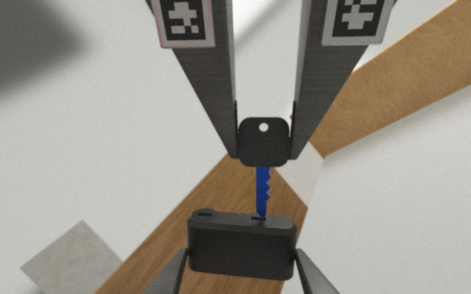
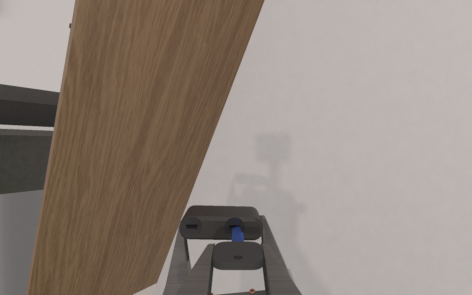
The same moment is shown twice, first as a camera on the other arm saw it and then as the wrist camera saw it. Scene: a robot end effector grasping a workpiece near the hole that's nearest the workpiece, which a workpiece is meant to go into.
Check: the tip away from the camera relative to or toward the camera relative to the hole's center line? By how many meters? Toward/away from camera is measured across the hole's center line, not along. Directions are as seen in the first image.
toward, 0.0001 m
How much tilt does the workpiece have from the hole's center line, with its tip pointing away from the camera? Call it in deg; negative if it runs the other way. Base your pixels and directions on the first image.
-2
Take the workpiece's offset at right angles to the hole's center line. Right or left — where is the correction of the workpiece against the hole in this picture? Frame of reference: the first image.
Left
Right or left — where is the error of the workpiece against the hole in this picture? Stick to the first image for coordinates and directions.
Right
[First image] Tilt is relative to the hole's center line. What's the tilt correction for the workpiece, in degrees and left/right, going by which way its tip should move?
2° left
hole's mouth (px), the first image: (258, 218)
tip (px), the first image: (263, 215)
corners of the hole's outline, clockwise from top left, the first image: (251, 216), (265, 217), (265, 220), (250, 219)
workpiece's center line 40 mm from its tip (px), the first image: (263, 133)
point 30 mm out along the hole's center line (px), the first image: (260, 158)
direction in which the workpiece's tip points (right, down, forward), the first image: [0.01, 0.98, 0.19]
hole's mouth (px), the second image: (234, 227)
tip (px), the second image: (238, 228)
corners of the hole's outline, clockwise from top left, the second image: (228, 225), (240, 225), (240, 229), (228, 229)
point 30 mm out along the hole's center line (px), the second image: (235, 249)
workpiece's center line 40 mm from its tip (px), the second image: (238, 258)
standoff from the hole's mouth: 0.0017 m
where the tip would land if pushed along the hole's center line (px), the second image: (237, 227)
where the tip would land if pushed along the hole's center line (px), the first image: (262, 219)
